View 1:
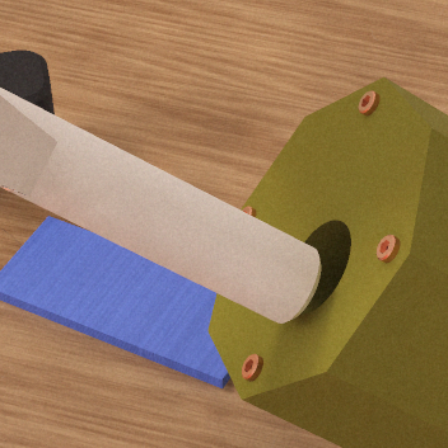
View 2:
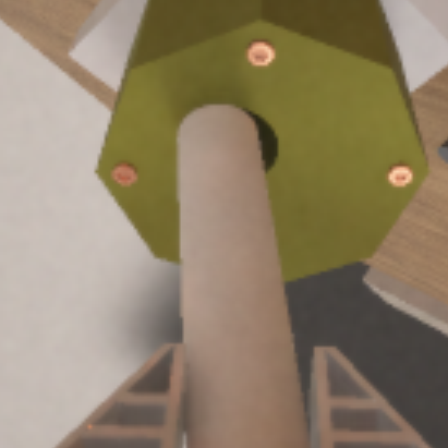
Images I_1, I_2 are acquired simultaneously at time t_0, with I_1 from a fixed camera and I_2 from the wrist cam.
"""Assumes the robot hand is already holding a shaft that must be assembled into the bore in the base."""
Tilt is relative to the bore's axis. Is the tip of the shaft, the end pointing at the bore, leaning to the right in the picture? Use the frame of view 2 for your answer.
No

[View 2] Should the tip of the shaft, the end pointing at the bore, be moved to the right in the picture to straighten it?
Yes

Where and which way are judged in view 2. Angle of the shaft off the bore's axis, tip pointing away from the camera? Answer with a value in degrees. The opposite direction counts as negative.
1

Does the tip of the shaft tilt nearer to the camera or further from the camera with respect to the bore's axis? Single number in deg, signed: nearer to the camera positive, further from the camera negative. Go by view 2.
-1
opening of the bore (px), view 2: (230, 147)
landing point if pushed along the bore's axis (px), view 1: (312, 293)
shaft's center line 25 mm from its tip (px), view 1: (212, 243)

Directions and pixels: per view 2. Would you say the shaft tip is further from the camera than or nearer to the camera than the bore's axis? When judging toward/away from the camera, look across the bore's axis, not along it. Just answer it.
nearer

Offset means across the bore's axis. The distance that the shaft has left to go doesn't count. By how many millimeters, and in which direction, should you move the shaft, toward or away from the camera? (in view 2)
6 mm away from the camera
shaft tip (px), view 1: (301, 288)
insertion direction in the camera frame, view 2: [0.00, -0.61, 0.79]
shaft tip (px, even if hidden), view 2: (217, 133)
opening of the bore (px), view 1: (318, 266)
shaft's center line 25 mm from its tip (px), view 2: (223, 199)
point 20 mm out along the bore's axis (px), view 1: (252, 231)
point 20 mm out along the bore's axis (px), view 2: (226, 199)
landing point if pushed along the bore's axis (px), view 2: (218, 126)
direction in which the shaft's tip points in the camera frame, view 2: [-0.11, -0.61, 0.79]
